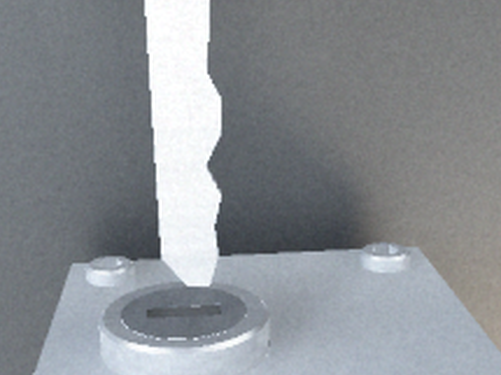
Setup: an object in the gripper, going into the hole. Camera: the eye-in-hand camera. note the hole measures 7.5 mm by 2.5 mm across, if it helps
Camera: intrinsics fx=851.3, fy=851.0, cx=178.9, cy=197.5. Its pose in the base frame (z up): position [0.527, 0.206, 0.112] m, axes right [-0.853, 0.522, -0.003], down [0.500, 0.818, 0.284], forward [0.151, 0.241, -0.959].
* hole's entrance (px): (183, 311)
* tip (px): (198, 282)
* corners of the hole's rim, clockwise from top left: (147, 308), (220, 304), (221, 315), (146, 318)
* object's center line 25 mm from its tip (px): (185, 17)
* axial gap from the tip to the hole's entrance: 4.4 mm
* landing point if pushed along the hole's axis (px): (201, 324)
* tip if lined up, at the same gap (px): (181, 271)
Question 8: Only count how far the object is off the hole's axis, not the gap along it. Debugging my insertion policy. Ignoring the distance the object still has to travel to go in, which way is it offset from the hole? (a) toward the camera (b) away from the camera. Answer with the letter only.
a
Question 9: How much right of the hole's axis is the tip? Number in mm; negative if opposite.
1.7
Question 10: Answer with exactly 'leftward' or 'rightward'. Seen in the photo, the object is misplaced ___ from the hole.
rightward
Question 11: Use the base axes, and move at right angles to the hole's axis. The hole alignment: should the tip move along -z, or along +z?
-z
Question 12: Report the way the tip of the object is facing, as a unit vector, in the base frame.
[0.48, 0.88, 0.00]
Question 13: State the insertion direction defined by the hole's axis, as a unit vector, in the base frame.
[0.48, 0.88, 0.00]
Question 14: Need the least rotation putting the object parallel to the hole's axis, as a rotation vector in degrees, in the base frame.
[0, 0, 0]
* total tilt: 0°
